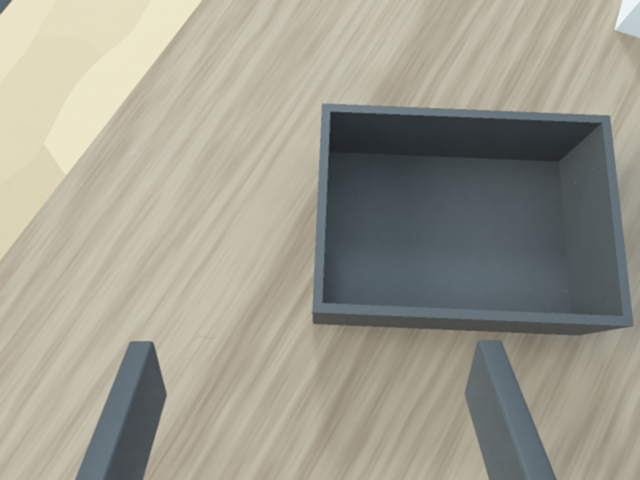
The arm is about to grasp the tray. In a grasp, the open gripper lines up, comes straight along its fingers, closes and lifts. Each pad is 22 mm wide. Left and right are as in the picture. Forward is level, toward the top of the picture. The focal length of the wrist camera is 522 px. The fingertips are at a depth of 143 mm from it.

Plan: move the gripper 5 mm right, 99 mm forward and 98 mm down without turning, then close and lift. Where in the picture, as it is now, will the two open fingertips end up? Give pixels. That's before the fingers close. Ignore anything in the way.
(241, 168) and (409, 168)

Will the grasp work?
Yes.

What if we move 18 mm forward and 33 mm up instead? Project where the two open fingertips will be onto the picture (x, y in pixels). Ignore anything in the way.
(124, 280) and (506, 279)

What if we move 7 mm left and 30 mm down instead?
(165, 369) and (421, 368)

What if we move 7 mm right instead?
(189, 368) and (496, 367)

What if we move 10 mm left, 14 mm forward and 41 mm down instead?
(168, 330) and (404, 329)
